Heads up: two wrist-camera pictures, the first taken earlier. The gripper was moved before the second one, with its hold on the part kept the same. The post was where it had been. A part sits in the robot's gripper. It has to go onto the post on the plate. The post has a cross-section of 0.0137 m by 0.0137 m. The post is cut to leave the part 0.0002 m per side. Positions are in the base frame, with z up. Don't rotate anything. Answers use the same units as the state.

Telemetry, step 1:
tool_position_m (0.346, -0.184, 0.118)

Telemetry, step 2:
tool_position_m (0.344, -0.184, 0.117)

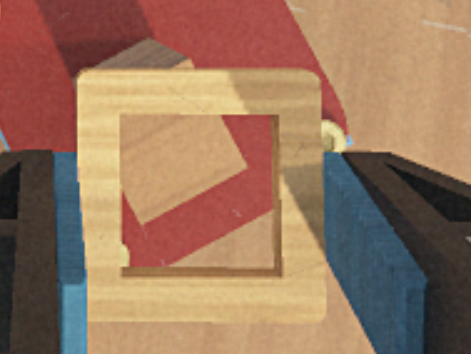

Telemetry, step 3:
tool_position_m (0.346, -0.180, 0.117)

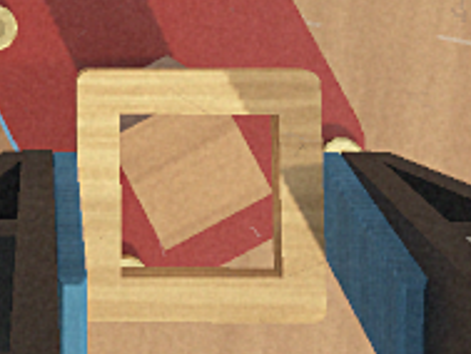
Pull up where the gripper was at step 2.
(0.344, -0.184, 0.117)
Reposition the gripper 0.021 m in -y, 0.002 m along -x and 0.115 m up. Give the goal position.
(0.344, -0.201, 0.232)
